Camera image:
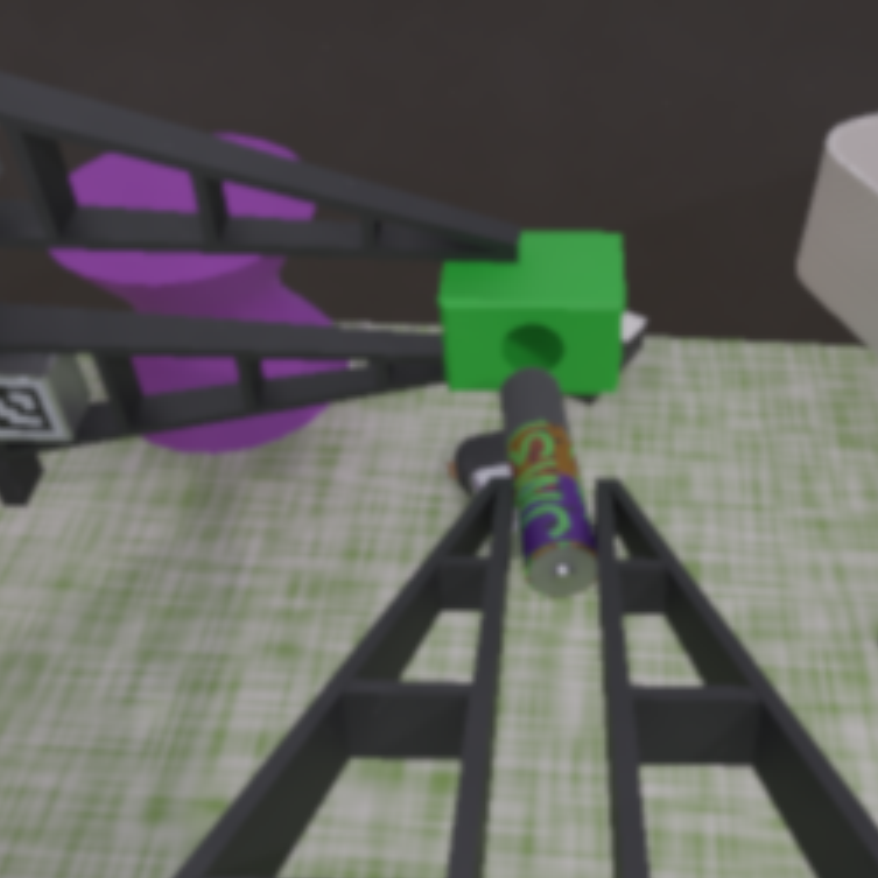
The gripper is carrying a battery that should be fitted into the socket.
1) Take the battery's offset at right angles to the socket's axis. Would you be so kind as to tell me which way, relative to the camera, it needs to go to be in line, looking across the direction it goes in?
Toward the camera
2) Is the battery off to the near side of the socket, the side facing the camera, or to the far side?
far
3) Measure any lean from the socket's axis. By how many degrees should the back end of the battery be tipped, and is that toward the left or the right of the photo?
7°, toward the left.
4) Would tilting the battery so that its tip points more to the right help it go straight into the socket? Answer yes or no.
yes
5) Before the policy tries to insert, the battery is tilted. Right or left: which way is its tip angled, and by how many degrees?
Left, 7 degrees
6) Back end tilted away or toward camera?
toward
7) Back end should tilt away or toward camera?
away
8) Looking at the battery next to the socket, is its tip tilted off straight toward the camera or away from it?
Its tip is tilted off away from the camera.
